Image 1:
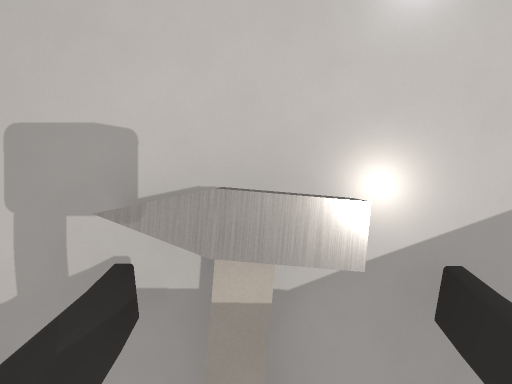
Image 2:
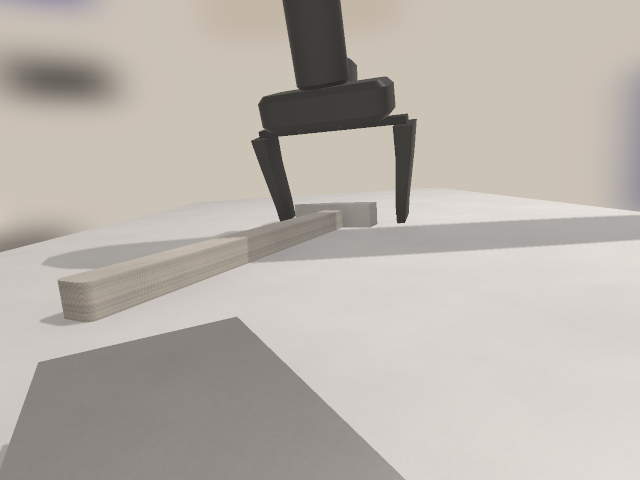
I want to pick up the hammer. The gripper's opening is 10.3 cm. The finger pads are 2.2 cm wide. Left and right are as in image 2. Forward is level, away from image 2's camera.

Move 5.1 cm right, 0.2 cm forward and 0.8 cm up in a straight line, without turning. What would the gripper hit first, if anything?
The hammer
